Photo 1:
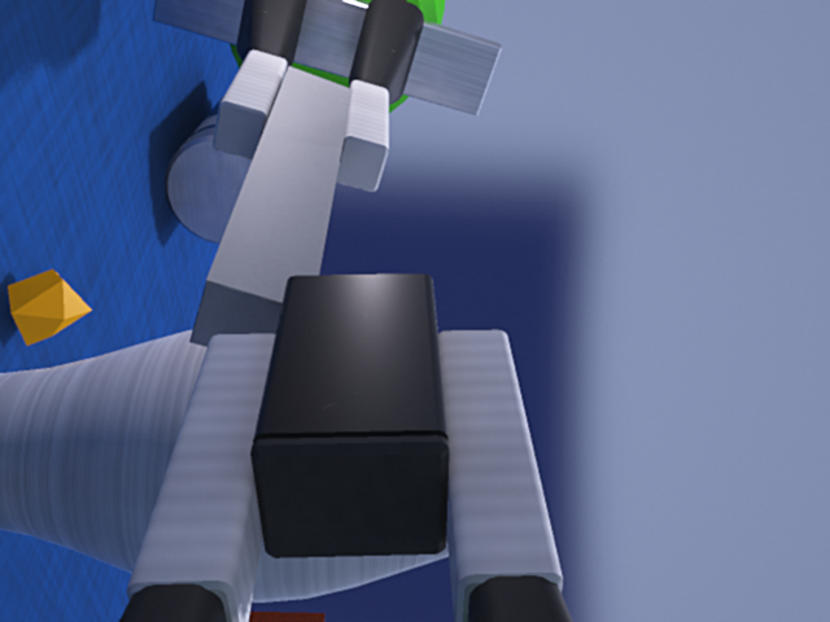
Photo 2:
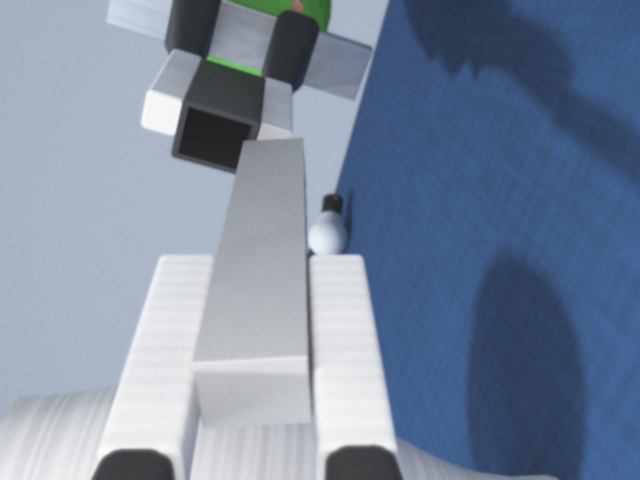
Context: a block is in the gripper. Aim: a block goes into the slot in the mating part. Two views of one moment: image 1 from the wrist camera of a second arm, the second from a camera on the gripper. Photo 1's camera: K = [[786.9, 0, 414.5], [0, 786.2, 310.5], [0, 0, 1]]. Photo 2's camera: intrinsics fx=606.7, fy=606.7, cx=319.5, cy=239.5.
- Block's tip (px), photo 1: (249, 328)
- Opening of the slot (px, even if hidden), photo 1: (361, 323)
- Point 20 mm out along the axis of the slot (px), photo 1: (365, 253)
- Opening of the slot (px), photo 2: (215, 139)
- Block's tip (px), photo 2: (275, 160)
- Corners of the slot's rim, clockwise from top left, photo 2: (188, 106), (253, 125), (240, 170), (177, 153)
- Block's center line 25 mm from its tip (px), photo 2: (271, 204)
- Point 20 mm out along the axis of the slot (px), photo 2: (205, 177)
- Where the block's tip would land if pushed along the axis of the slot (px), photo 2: (275, 159)
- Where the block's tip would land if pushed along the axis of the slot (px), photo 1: (249, 330)
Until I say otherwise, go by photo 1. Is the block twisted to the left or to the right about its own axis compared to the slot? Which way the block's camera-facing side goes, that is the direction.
Right
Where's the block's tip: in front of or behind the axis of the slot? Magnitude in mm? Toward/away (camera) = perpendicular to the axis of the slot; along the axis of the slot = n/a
3.8 mm behind
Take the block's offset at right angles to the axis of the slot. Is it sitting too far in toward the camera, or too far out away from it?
Too far out away from it
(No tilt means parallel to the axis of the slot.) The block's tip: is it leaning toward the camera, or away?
away
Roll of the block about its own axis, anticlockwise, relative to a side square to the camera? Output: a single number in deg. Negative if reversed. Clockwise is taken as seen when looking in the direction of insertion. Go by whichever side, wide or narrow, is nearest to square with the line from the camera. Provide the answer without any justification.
2
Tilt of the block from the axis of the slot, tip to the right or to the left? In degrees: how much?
1° left
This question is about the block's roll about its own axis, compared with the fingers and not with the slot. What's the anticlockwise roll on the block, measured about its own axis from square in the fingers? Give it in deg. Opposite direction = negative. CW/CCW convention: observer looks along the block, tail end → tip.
4
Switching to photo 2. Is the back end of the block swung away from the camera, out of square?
No
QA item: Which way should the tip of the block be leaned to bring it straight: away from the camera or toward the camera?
The tip should be leaned 4° toward the camera.
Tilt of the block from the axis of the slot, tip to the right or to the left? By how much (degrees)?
1° right
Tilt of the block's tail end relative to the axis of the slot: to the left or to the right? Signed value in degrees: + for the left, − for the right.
1
